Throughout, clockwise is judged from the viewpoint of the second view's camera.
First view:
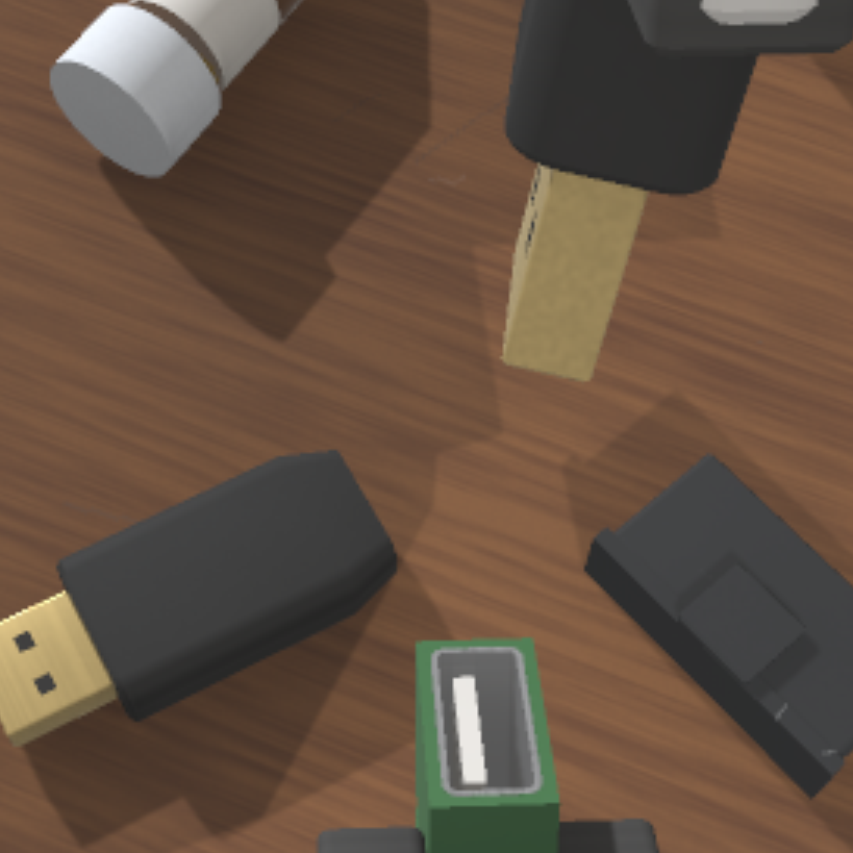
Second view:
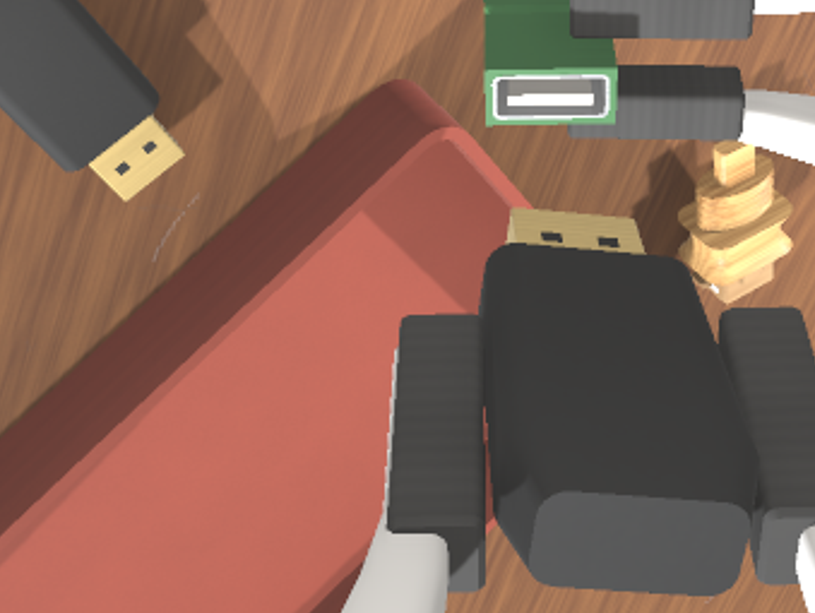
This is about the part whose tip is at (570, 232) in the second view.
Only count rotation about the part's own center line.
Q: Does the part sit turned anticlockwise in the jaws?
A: No
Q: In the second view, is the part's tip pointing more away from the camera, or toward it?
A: Away
